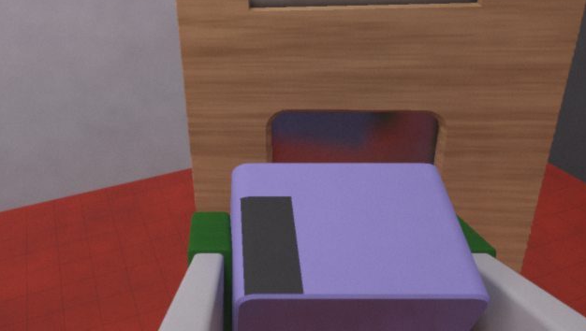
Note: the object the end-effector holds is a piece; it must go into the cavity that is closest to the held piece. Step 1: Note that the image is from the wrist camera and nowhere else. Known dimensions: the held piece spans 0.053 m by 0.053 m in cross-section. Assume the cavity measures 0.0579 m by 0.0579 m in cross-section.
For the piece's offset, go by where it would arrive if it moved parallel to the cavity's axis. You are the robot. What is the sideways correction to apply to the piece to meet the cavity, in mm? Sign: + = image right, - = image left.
+10.2 mm
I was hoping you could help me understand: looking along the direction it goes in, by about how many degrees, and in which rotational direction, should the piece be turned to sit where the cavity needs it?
5° counterclockwise
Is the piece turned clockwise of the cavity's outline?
Yes.
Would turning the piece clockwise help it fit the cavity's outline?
No.
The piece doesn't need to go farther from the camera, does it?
Yes, it does.
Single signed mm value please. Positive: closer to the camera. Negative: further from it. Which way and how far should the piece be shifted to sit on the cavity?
-16.4
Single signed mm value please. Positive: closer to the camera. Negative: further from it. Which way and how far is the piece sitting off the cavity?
16.4
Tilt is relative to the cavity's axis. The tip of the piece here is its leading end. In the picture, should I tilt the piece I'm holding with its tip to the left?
No
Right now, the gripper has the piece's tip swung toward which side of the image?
Left
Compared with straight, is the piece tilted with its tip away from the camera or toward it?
It's tilted with its tip toward the camera.
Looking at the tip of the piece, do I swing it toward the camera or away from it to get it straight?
Away
